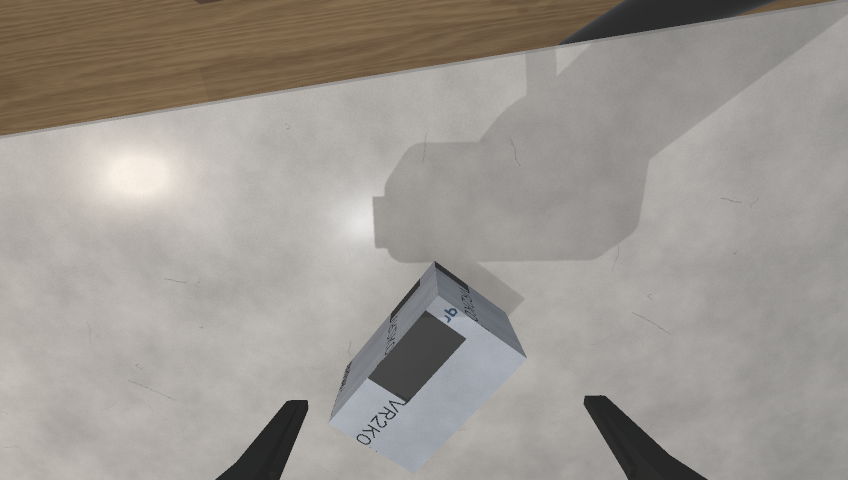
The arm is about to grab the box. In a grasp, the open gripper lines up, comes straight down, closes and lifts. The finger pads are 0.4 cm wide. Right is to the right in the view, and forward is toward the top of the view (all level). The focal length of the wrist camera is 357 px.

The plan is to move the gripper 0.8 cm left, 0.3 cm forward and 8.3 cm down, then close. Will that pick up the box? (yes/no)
no

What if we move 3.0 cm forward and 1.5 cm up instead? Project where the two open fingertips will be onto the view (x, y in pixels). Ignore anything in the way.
[283, 358] and [615, 353]

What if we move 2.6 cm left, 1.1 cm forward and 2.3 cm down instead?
[262, 343] and [504, 340]

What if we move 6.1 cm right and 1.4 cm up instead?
[476, 432] and [779, 427]

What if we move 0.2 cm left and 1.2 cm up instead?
[291, 429] and [592, 424]

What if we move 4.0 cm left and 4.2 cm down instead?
[251, 342] and [463, 338]

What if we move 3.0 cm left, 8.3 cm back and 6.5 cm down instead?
[303, 438] and [471, 435]

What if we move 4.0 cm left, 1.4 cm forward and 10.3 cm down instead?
[292, 269] and [453, 267]

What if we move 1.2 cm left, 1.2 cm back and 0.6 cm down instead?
[287, 417] and [544, 412]
